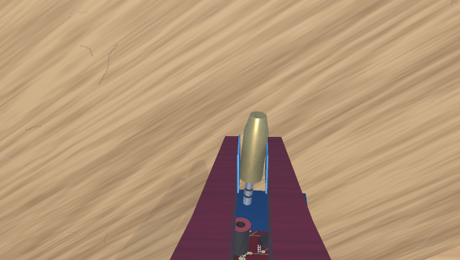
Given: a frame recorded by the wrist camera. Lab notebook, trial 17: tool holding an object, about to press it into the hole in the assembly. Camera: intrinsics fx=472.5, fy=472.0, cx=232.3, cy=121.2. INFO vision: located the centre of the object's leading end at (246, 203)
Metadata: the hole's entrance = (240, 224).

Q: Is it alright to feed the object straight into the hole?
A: No. Swing the object's tail end 2.6° left and 2.3° towards the camera, pivoting on its tip. Move the object 2.0 mm left and 1.8 mm away from the camera. Then guide it straight in.
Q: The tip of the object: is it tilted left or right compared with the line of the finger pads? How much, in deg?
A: 5.6° left
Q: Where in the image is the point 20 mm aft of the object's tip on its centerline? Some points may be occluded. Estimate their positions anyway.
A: (251, 164)
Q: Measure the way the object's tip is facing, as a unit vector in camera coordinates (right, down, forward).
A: [-0.09, 0.88, 0.46]
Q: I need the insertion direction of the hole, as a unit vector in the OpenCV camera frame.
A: [-0.04, 0.87, 0.49]
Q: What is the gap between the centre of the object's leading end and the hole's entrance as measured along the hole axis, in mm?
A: 13.7
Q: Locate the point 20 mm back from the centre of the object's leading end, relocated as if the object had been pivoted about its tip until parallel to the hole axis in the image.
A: (249, 165)
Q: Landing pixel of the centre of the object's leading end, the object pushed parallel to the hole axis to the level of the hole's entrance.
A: (245, 227)
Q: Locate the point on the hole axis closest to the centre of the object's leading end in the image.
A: (242, 200)
